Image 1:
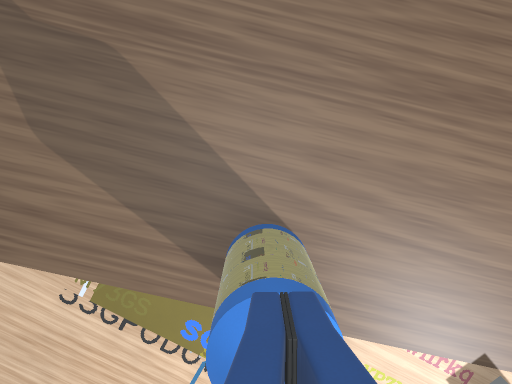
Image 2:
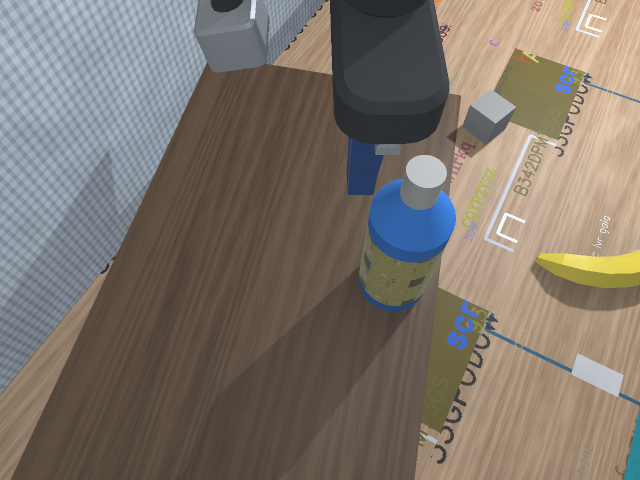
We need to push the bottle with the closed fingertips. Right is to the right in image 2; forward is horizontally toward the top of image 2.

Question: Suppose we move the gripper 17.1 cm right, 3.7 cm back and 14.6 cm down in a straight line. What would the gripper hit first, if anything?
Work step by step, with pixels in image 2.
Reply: Path of the gripper's tip: (360, 182) to (533, 304)
Height above the table: 17.5 cm to 3.0 cm
After 2.8 cm, a finger hits the bottle at (399, 196).
Answer: The bottle
